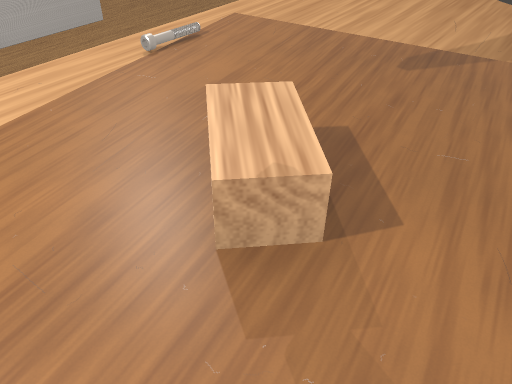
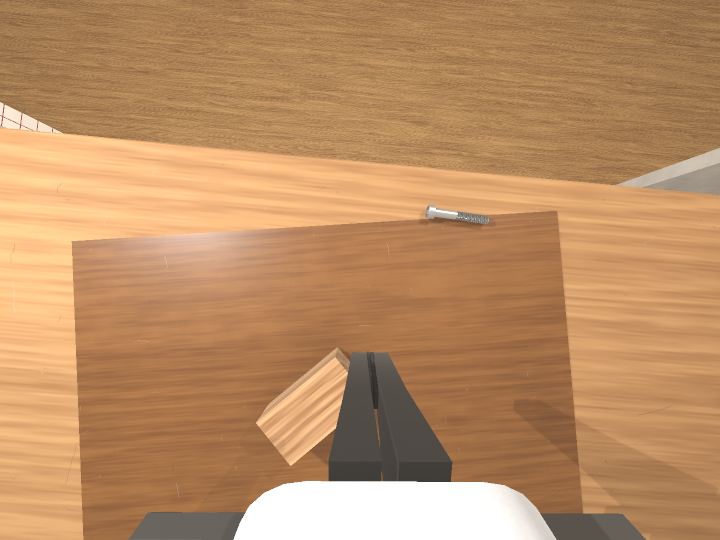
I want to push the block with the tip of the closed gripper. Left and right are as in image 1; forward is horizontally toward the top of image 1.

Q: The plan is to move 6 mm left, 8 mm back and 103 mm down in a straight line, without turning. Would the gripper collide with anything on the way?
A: No.
